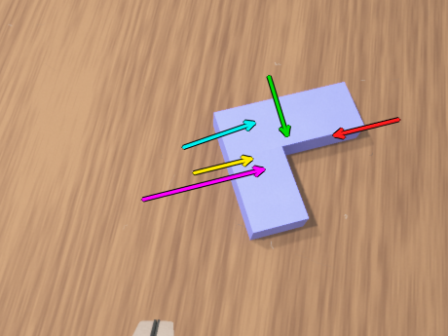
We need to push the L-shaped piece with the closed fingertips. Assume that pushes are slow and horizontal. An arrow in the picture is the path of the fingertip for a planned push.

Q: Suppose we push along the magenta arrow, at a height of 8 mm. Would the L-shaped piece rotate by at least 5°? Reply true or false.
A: true
